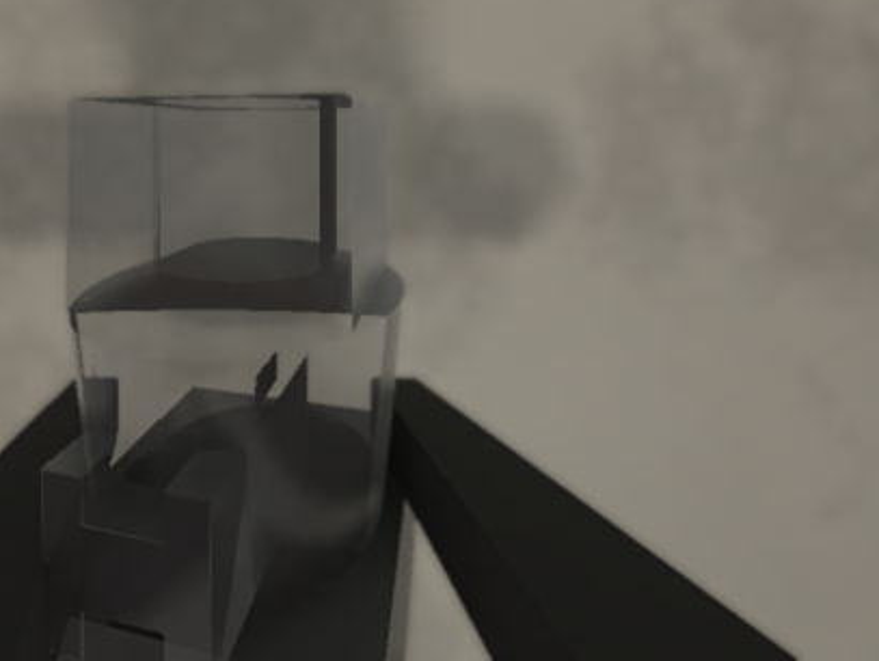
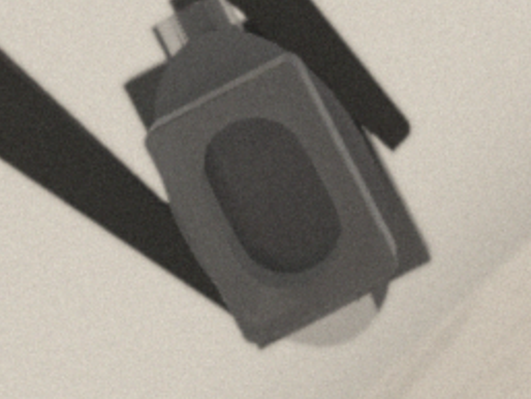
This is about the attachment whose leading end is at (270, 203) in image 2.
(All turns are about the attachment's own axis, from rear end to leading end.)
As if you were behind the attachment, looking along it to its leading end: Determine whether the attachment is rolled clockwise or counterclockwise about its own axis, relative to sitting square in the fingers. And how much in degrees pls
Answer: counterclockwise, 20°
